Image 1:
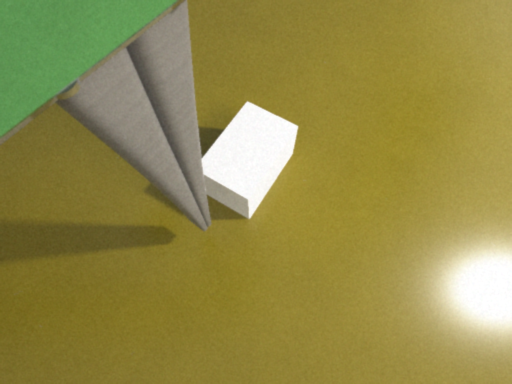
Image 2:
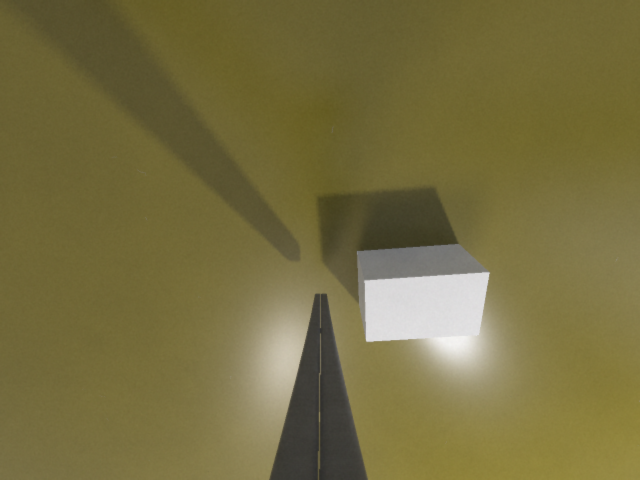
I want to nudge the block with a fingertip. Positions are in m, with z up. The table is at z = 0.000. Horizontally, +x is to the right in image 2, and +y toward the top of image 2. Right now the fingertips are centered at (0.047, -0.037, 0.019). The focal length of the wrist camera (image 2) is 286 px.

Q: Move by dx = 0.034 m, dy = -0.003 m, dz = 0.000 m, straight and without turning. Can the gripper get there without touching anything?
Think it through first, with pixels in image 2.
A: Path of the gripper's tip: (320, 300) to (385, 305)
Height above the table: 0.019 m to 0.019 m
After 0.018 m, a finger hits the block at (366, 310).
Answer: No
